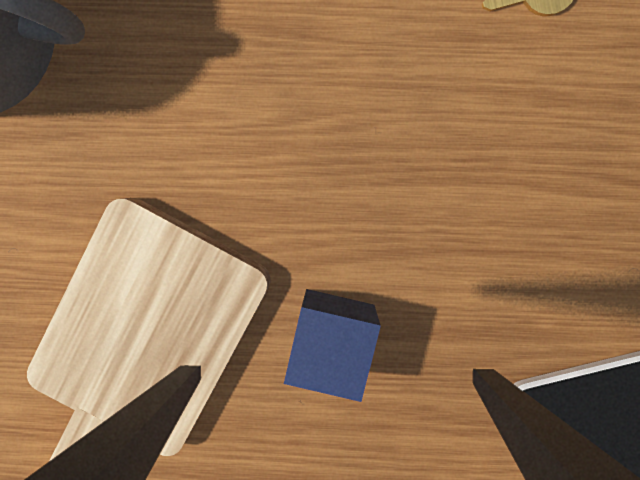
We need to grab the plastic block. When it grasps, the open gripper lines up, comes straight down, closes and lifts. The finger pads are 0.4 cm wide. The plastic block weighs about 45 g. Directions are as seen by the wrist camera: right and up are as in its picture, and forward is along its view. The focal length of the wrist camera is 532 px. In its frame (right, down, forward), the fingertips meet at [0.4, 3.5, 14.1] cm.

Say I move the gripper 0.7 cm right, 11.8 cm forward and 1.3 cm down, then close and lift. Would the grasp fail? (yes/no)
no

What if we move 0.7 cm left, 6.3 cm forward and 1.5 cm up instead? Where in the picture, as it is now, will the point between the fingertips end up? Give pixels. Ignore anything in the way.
[313, 292]

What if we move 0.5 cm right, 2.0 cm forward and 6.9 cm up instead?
[351, 127]
